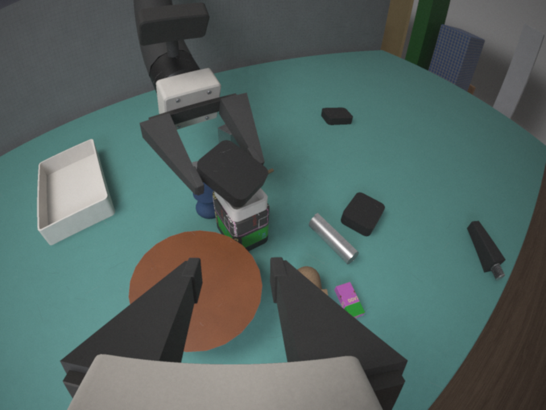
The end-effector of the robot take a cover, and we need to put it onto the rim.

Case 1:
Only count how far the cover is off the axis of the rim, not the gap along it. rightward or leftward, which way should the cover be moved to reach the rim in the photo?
rightward

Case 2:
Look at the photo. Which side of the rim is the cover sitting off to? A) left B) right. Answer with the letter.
A

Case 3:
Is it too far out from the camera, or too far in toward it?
Too far in toward the camera, 10 mm.

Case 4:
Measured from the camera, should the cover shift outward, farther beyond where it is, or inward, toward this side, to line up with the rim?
Outward

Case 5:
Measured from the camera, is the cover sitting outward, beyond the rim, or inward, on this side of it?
Inward

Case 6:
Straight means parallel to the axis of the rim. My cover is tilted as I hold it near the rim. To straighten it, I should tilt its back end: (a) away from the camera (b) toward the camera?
a

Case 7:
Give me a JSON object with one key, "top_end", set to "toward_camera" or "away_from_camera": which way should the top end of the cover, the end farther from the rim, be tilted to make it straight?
{"top_end": "away_from_camera"}

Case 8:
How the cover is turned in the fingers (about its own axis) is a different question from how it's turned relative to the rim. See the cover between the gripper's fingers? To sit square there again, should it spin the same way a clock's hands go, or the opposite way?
It should spin the same way as a clock's hands, by 23°.

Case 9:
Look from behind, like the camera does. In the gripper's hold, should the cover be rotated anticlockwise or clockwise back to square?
It should be rotated clockwise by 23 degrees.

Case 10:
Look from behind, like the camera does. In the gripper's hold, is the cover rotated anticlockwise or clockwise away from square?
It's rotated anticlockwise by 23 degrees.

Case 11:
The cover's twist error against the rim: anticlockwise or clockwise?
The twist error is anticlockwise.

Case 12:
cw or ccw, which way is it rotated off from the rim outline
ccw

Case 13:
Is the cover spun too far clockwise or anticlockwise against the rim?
anticlockwise

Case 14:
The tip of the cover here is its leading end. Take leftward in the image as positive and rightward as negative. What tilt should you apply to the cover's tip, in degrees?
-10°

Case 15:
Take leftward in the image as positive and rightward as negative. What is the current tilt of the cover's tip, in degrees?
10°
